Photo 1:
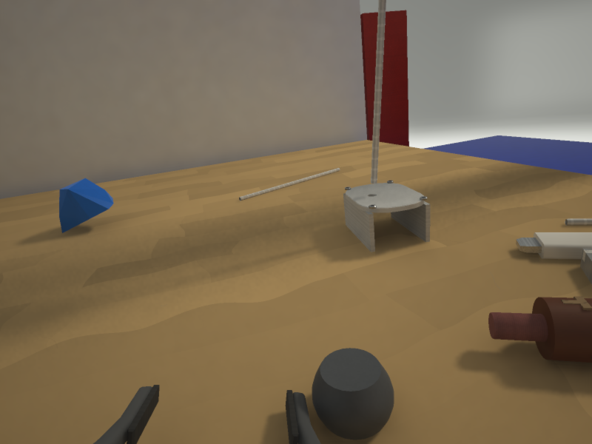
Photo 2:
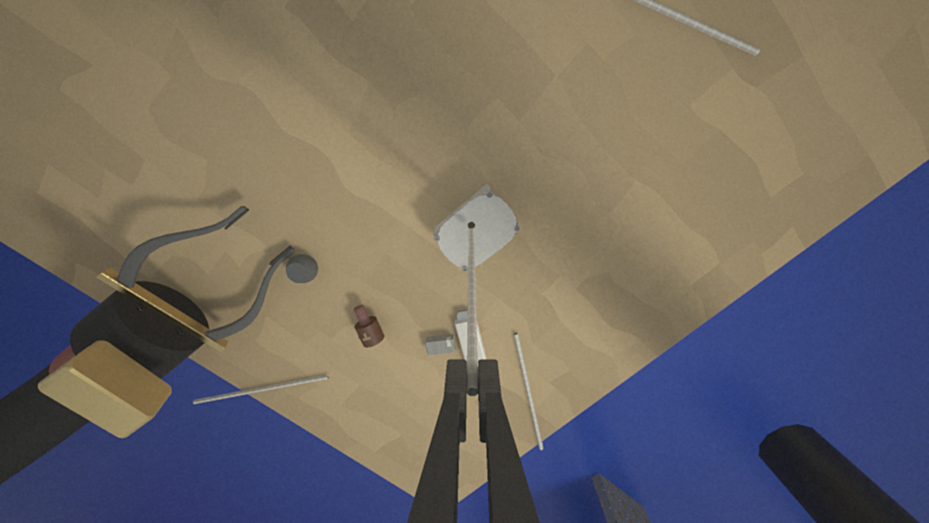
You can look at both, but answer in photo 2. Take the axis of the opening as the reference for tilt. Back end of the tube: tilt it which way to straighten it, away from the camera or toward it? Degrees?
Toward the camera, 6°

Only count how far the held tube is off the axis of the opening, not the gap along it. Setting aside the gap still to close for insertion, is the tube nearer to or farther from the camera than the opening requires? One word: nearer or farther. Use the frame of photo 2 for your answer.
farther
